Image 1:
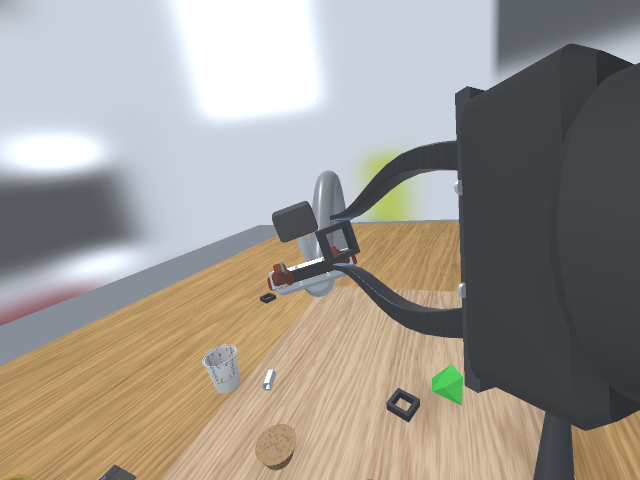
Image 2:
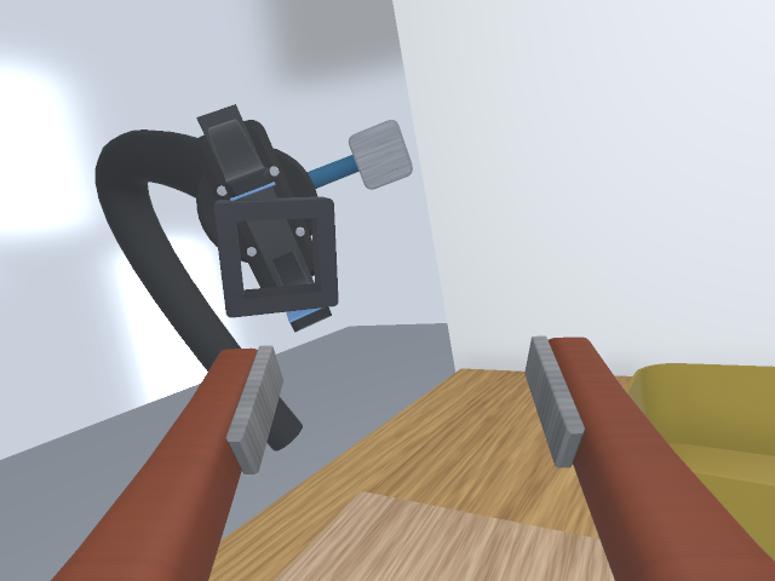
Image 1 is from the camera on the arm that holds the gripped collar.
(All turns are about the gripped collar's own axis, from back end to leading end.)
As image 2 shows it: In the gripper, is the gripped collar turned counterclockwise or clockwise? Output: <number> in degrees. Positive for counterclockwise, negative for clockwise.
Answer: -19

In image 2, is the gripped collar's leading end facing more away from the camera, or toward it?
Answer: toward

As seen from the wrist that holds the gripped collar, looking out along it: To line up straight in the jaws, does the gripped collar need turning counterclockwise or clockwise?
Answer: clockwise
